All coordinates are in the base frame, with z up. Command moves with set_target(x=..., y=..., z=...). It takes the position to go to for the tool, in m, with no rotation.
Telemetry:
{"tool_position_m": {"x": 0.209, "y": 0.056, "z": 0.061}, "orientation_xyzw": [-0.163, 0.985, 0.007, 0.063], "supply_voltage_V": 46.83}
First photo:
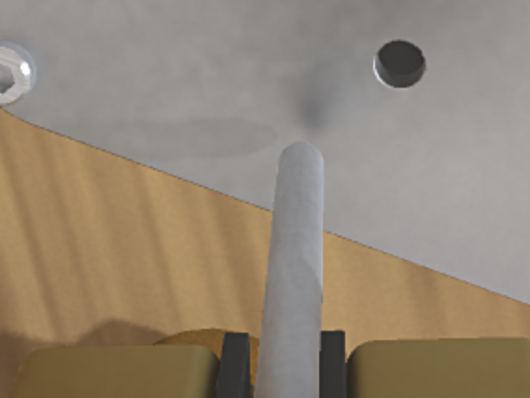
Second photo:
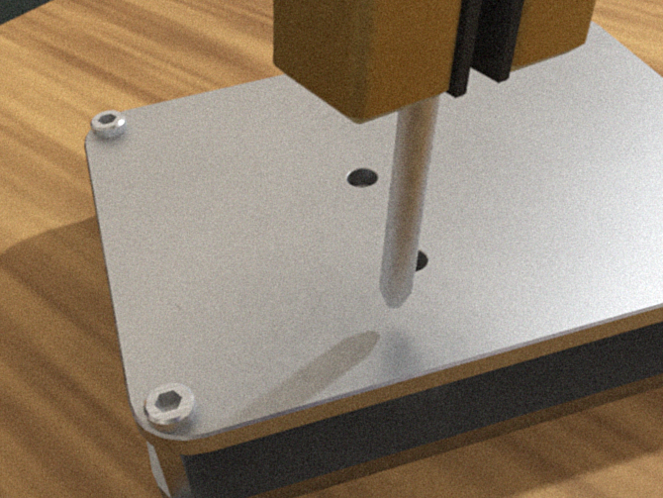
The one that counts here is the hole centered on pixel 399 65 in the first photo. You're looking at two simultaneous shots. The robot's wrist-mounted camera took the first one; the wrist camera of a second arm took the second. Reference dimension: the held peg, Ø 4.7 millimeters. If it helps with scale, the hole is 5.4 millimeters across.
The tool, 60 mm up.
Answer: set_target(x=0.209, y=0.056, z=0.121)
